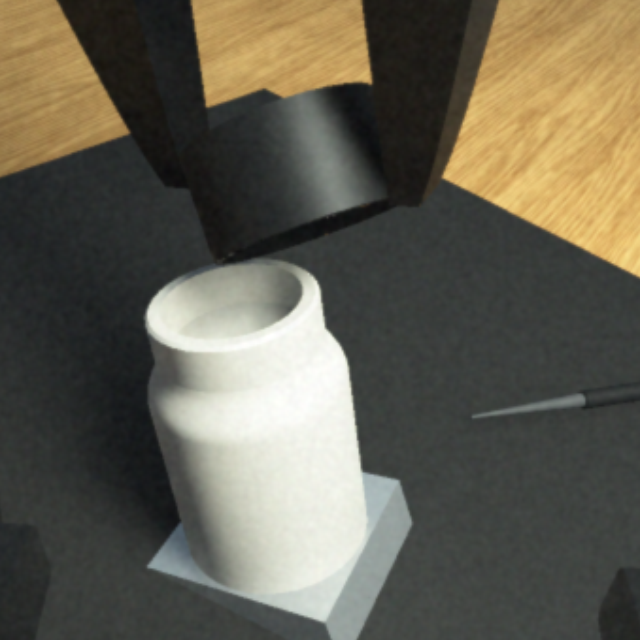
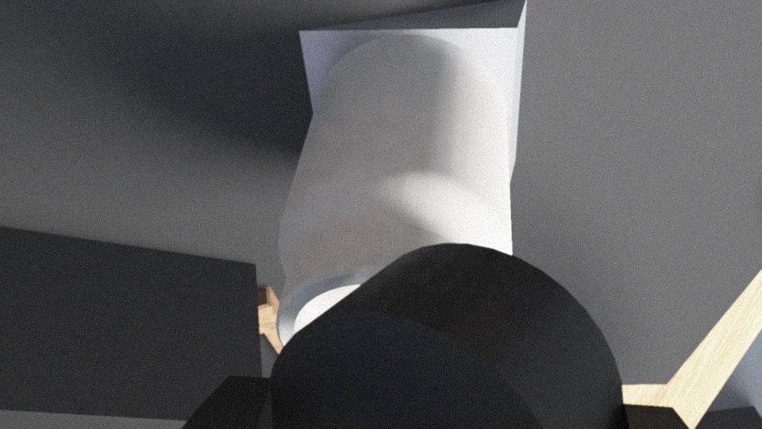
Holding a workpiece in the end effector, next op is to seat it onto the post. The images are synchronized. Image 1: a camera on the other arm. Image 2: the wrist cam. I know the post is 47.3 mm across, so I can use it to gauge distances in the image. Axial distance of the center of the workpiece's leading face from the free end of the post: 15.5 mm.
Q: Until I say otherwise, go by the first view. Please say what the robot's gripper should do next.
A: Tilt the workpiece's back end 9° right and 31° towards the camera, pivoting on its leading end. Move the workpiece 23.9 mm left. Then guide it straight on.
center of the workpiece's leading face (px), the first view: (312, 231)
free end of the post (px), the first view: (230, 299)
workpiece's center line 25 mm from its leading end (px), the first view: (281, 139)
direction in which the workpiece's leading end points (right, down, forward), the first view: [0.32, 0.95, 0.00]
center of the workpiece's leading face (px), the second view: (477, 375)
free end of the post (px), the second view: (382, 343)
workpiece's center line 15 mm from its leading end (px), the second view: (441, 420)
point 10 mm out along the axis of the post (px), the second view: (377, 382)
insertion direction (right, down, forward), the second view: [0.10, -0.69, 0.72]
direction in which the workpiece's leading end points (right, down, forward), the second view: [0.51, -0.32, 0.80]
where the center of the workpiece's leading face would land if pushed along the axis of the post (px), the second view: (478, 310)
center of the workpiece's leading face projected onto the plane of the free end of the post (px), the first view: (319, 284)
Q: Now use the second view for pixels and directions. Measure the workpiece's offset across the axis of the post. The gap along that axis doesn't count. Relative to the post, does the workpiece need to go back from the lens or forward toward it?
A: Back from the lens, 13.9 mm.
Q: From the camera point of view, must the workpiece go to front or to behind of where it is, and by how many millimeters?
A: To behind, 13.9 mm
